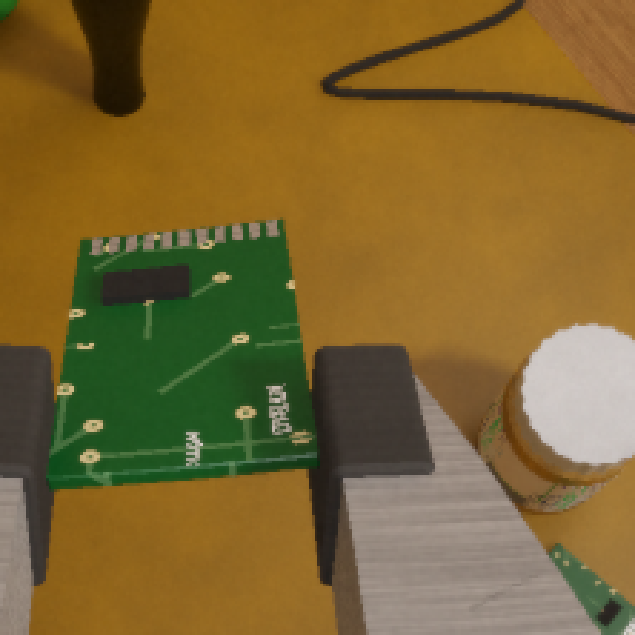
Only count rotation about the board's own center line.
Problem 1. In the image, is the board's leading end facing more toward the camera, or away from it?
Away
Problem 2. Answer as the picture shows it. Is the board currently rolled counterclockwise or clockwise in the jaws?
Counterclockwise
